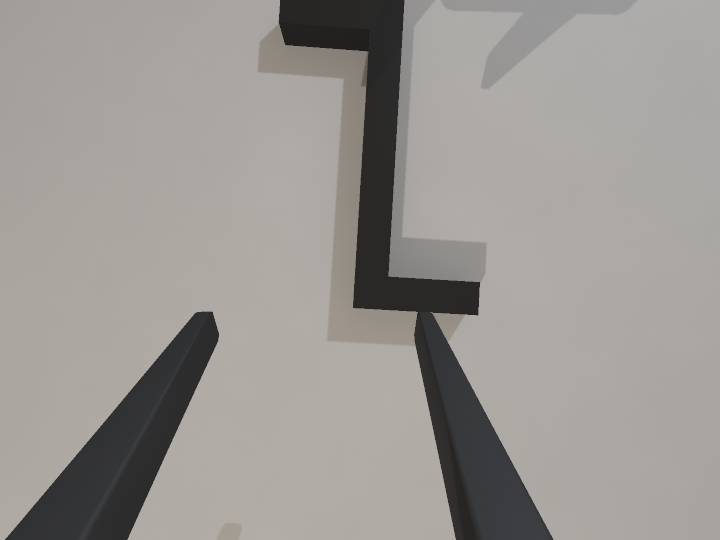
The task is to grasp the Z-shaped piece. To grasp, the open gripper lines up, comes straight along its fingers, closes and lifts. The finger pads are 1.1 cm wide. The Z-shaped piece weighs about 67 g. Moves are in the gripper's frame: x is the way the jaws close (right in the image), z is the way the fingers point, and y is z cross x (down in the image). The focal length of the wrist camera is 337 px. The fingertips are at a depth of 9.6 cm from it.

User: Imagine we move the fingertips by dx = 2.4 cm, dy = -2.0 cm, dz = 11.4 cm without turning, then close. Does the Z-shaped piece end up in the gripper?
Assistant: Yes

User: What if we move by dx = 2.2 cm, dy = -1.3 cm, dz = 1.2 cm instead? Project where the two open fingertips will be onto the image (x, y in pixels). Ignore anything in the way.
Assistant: (296, 263) and (487, 264)

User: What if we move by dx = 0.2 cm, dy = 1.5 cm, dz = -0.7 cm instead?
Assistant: (225, 379) and (419, 379)

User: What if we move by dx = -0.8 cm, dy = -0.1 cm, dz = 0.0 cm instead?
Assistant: (186, 319) and (388, 320)

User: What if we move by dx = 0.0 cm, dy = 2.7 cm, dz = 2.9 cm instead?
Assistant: (255, 323) and (397, 323)

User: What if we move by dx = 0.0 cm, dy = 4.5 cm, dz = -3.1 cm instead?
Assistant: (213, 519) and (415, 517)

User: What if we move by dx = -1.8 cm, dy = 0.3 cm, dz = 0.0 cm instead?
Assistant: (156, 330) and (354, 331)

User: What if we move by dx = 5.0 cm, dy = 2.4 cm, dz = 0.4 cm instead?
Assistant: (384, 367) and (550, 367)
